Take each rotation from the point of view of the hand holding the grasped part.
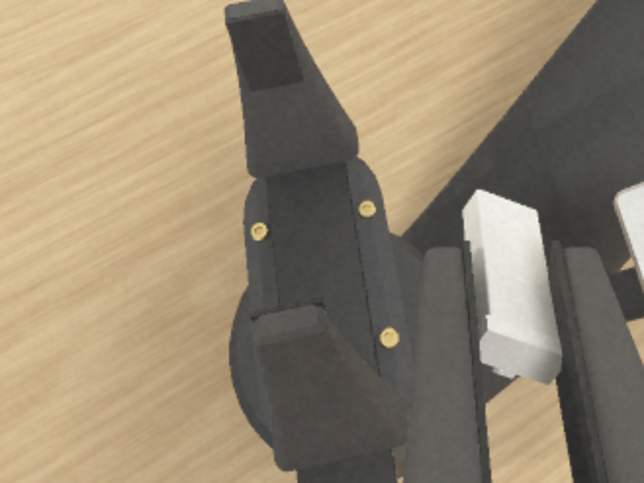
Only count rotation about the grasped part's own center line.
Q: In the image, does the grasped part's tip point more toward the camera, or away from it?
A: away
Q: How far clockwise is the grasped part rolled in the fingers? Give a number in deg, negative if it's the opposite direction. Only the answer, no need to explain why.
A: 25.9
